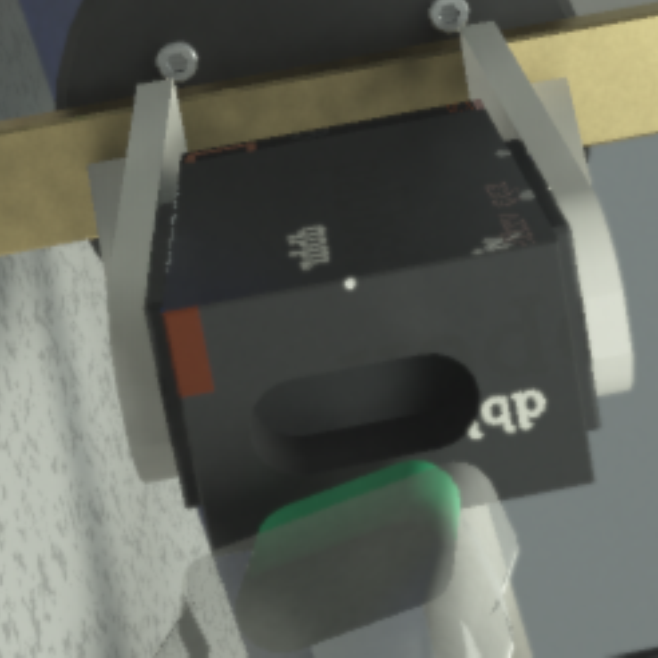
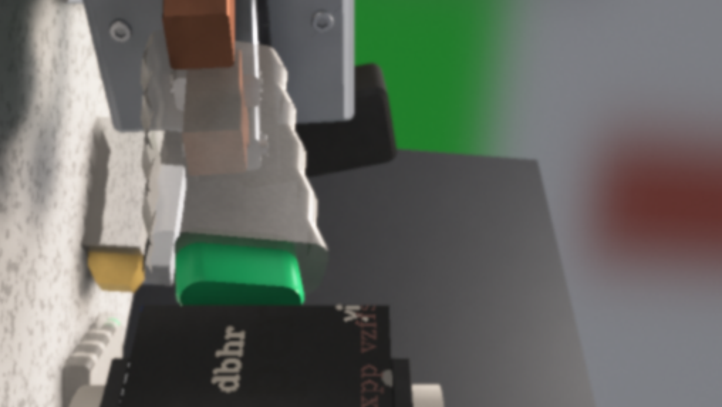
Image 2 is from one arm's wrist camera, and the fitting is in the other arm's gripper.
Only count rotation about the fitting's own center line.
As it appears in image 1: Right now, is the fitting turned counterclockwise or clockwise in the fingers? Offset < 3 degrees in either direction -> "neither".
counterclockwise
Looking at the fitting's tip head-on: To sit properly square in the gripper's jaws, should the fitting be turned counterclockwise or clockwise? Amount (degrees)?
15.0 degrees counterclockwise
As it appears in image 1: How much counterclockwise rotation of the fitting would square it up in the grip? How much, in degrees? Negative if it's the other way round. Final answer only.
-15.0
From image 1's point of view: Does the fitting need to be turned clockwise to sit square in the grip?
yes
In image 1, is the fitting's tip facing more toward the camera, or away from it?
away
